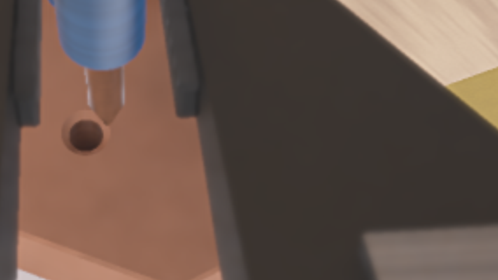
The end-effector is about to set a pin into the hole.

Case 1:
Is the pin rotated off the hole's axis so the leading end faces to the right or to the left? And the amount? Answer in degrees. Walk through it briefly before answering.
Leading end at [107, 123]
30 mm back along its center line: [101, 23]
If it were straight, that would be at [101, 23]
The difference has a component of 0.0 px to the right
At about 7.55 px/mm, that's 0.0 / 7.55 = 0.0 mm
Its rear end leans asin(0.0 / 30) = 0° that way
Final answer: 0°
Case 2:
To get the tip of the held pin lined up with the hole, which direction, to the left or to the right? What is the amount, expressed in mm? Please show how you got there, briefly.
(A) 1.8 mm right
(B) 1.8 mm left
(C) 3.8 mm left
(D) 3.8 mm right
Leading end at [107, 123], hole at [85, 132]
Gap along the axis ≈ 8.8 mm
Pushed straight in, it lands at [109, 146]
Its miss has a component of 22.3 px to the right
Scale that way ≈ 5.89 px/mm
Offset = 22.3 / 5.89 = 3.8 mm
Final answer: C
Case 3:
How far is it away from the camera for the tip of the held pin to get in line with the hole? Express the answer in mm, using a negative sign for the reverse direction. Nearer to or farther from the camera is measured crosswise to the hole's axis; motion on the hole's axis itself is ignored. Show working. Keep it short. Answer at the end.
Leading end at [107, 123], hole at [85, 132]
Gap along the axis ≈ 8.8 mm
Pushed straight in, it lands at [109, 146]
Its miss has a component of 16.6 px nearer to the camera
Scale that way ≈ 5.53 px/mm
Offset = 16.6 / 5.53 = 3.0 mm
Final answer: 3.0
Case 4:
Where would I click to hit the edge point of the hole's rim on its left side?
[68, 133]
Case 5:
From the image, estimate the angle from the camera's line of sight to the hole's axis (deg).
25°
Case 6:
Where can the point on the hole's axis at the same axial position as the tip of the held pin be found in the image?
[83, 108]
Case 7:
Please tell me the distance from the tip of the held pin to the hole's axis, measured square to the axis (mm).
4.8 mm
